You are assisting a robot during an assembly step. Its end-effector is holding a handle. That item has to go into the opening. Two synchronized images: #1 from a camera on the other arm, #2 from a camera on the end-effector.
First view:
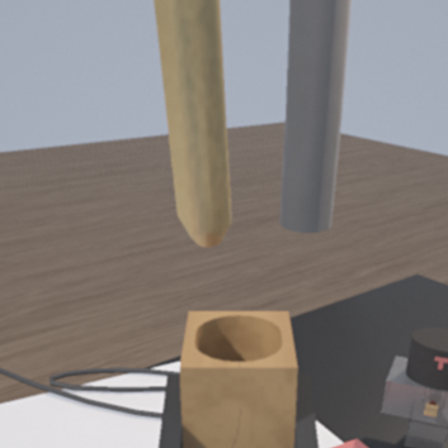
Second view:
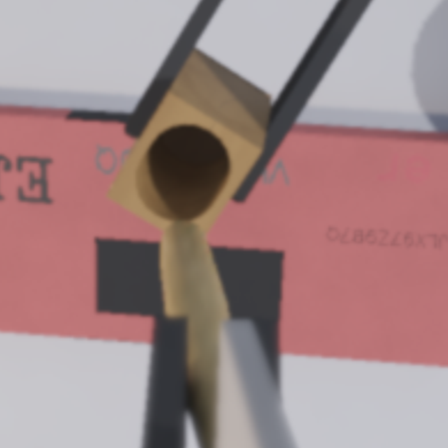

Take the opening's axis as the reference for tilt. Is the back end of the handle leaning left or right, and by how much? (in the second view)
Right, 5°
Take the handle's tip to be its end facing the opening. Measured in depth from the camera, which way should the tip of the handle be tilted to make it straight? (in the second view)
Toward the camera
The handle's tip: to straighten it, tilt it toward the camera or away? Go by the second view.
Toward, by 13°.
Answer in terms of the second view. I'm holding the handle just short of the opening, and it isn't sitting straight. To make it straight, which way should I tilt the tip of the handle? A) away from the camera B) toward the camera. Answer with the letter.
B
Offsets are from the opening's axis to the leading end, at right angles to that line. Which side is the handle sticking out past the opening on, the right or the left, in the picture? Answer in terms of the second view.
right
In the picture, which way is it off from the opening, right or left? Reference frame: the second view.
right
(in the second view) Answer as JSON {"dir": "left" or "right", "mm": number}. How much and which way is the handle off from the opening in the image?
{"dir": "right", "mm": 4.2}
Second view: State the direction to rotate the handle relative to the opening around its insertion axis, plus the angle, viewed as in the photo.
clockwise, 30°
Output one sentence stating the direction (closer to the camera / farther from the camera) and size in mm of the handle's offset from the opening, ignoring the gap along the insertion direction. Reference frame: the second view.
The handle is 6.9 mm farther from the camera.
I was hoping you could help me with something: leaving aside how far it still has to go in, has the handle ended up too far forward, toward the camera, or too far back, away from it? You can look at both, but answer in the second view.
back
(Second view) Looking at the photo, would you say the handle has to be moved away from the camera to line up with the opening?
No
